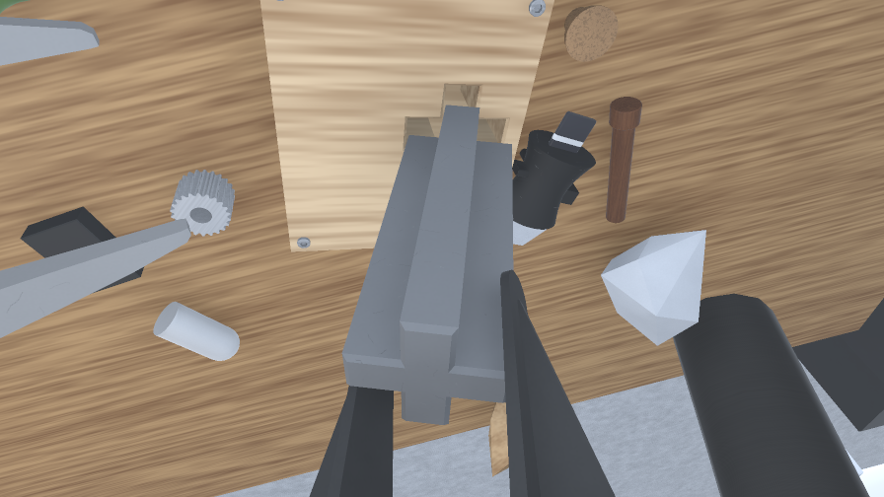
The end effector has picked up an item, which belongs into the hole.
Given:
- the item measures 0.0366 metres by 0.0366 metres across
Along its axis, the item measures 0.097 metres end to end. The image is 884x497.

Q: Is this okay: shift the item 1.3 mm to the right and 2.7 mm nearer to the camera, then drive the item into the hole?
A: No. Swing the item's rear end 15° to the right and 8° further from the camera, pivoting on its tip. Roll it 4° clockwise, as seen from its rear end. Then make that move, and push it straight in.
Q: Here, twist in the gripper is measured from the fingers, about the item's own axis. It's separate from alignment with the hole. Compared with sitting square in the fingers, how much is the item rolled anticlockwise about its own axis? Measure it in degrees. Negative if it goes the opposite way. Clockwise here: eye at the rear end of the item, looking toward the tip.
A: -28
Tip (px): (459, 151)
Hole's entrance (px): (456, 134)
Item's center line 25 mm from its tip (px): (453, 191)
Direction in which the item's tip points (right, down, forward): [0.10, -0.66, 0.74]
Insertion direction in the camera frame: [-0.19, -0.68, 0.71]
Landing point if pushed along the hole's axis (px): (455, 141)
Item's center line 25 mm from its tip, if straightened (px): (475, 193)
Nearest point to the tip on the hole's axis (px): (460, 144)
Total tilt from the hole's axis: 17°
